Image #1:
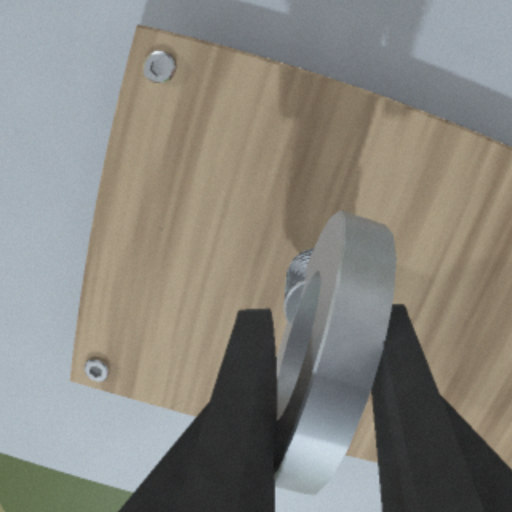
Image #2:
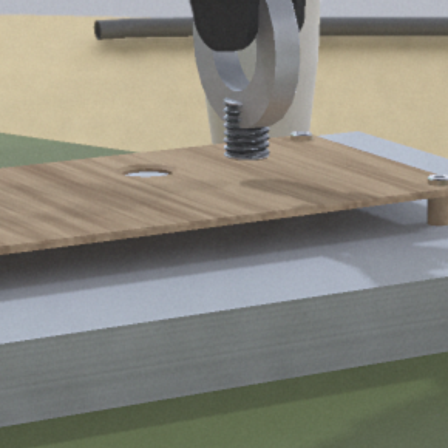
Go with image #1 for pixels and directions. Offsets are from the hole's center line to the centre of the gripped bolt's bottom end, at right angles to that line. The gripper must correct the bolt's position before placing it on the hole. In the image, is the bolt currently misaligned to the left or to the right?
To the left

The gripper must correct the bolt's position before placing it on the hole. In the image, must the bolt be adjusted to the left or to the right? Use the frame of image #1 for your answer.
To the right

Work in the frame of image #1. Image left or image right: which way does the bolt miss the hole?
Image left

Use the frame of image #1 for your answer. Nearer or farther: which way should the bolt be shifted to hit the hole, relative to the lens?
Farther

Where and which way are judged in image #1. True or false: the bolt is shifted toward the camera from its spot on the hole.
True

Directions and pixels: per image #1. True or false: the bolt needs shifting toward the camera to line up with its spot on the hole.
False
